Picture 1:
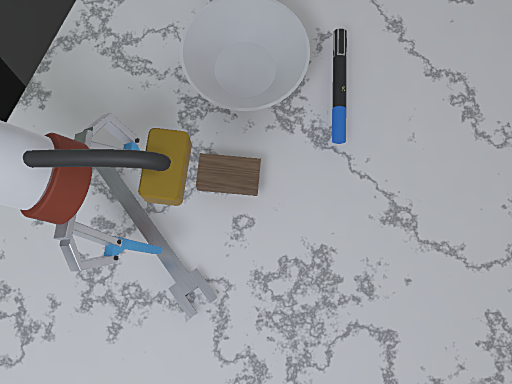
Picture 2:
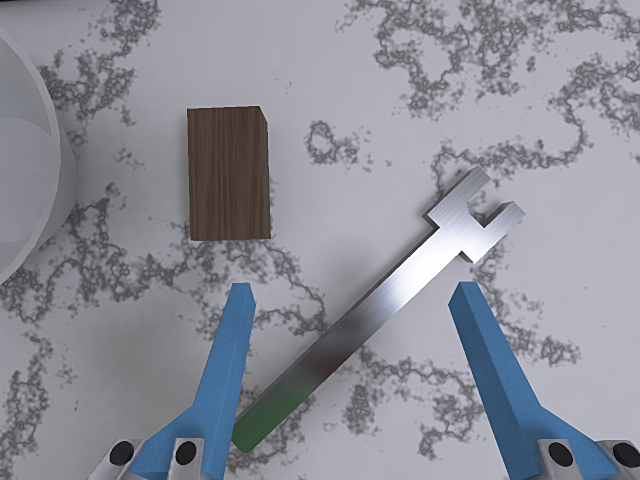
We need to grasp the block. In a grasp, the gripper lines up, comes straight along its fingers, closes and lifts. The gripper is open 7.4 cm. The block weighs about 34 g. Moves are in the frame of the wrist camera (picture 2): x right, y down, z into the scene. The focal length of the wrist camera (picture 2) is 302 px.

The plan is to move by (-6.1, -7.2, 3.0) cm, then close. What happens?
The fingers miss it, and close on air.

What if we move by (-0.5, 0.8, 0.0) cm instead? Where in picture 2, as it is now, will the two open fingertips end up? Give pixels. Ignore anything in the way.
(239, 316) and (439, 316)

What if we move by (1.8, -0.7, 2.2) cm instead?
(304, 271) and (472, 269)

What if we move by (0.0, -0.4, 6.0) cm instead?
(276, 268) and (406, 267)

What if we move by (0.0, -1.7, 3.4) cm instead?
(268, 246) and (421, 245)

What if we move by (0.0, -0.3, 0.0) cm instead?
(253, 288) and (453, 286)

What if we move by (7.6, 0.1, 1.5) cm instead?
(442, 290) and (620, 289)

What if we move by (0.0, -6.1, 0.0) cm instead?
(253, 131) and (453, 128)
